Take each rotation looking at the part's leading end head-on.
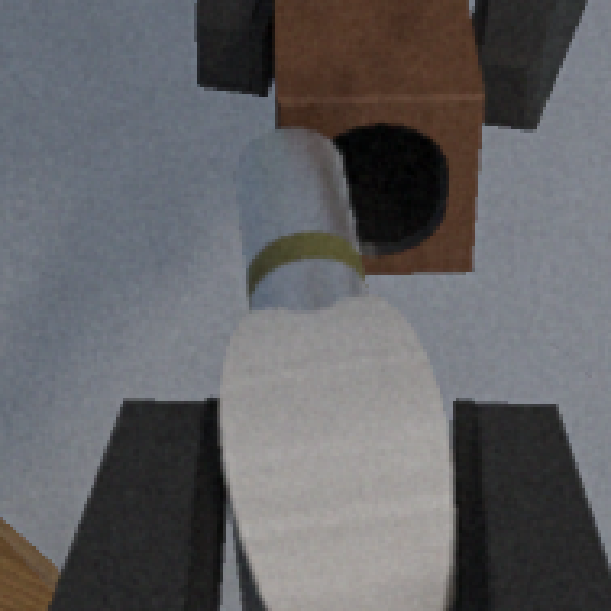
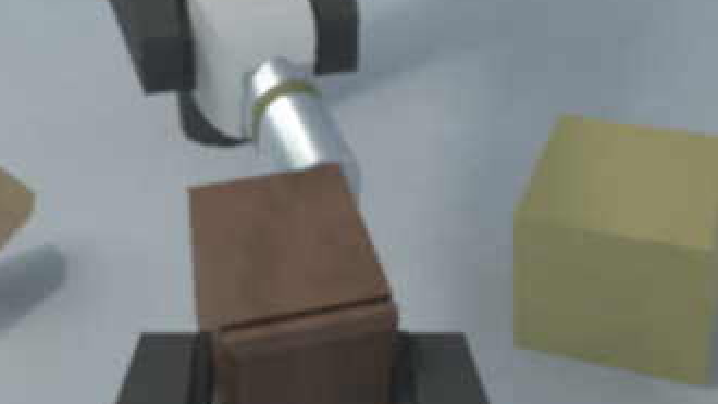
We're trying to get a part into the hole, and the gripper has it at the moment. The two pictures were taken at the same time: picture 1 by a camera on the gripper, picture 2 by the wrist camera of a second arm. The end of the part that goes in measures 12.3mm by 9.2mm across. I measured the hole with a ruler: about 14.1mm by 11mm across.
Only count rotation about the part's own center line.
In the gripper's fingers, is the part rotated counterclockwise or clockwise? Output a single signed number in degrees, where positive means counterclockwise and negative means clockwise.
-4

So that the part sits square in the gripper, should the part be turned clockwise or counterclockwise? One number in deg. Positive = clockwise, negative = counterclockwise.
-4
